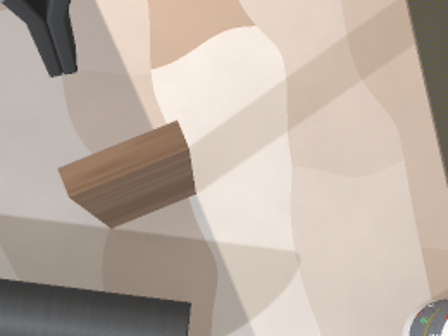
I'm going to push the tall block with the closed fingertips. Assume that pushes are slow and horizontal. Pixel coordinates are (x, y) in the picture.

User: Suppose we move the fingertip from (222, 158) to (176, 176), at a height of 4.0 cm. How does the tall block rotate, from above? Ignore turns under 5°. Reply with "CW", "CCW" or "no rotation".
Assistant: no rotation

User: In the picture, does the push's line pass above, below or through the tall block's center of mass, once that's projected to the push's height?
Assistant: Through it

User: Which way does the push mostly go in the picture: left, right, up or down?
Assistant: left
